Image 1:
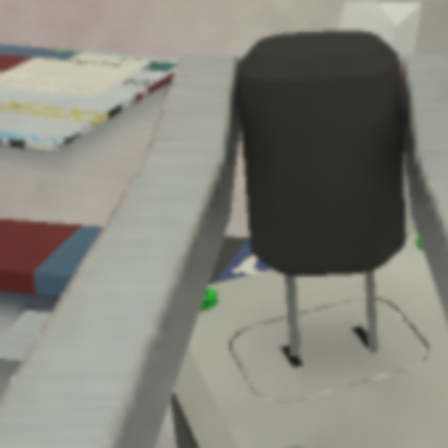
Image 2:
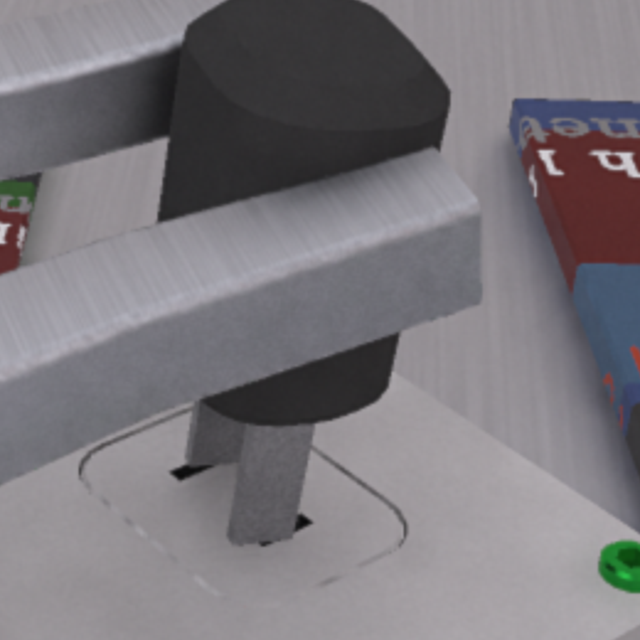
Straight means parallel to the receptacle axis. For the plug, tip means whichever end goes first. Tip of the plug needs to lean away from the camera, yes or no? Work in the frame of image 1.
Yes
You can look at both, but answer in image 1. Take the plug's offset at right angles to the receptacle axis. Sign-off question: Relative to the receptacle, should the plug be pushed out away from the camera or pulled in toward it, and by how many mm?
Out away from the camera, 0.8 mm
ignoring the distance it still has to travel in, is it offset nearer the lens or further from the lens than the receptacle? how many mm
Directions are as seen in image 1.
nearer the lens, 0.8 mm
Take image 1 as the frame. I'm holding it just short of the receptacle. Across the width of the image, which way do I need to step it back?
To the left.
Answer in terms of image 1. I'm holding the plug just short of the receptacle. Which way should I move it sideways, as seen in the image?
Left.
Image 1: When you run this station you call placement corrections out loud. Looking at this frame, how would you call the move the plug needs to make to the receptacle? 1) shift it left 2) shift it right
1
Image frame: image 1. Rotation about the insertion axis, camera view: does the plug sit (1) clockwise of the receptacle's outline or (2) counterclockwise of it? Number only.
1
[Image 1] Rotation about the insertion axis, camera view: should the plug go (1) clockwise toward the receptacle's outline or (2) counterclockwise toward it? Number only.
2
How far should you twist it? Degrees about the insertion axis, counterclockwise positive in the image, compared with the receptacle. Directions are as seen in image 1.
+21
